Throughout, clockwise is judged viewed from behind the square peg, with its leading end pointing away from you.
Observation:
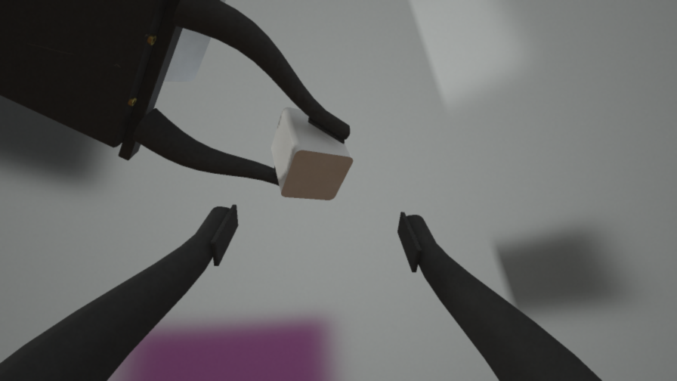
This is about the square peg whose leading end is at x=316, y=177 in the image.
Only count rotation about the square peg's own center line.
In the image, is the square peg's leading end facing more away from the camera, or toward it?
Toward
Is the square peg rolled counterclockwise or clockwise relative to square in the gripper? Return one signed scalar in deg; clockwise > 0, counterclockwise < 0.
14
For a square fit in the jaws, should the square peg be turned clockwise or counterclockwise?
Counterclockwise
